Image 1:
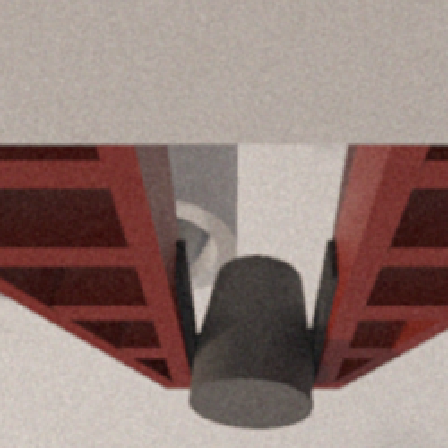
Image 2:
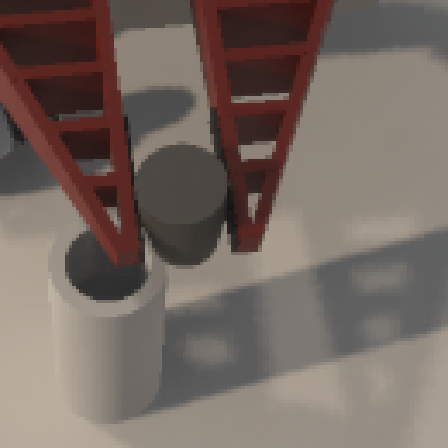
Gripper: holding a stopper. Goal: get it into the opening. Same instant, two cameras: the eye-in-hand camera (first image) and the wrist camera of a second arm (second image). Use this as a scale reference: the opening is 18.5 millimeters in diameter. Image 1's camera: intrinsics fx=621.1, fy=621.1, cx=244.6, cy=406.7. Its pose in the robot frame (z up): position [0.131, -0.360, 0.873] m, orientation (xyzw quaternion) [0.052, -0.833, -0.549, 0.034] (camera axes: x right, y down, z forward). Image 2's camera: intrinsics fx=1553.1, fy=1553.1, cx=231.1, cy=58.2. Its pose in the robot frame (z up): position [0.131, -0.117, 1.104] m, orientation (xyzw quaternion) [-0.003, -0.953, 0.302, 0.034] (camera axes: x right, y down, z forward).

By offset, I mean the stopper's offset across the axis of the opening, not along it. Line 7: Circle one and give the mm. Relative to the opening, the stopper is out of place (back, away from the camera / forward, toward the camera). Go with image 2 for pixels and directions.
Back, away from the camera, 3.1 mm

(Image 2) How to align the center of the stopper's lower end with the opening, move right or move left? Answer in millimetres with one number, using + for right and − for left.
-16.0

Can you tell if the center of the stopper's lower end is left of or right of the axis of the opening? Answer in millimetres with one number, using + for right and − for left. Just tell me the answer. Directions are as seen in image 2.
+16.0
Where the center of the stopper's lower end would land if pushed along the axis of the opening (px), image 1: (258,248)
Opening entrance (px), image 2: (108,262)
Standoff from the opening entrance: 6.7 mm
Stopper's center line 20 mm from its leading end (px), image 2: (181,189)

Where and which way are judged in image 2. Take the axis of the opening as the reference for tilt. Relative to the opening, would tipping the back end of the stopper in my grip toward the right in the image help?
Yes

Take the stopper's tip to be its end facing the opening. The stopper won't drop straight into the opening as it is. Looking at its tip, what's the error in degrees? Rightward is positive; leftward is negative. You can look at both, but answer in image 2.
+4°
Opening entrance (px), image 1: (162,250)
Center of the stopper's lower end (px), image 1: (259,282)
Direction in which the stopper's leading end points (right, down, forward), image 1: [0.07, -0.91, 0.40]
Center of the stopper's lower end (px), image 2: (184,237)
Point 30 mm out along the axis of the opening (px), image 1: (152,414)
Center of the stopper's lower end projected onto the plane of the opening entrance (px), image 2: (183,252)

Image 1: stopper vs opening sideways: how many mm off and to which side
16.2 mm, right

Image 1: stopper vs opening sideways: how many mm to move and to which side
16.2 mm, left
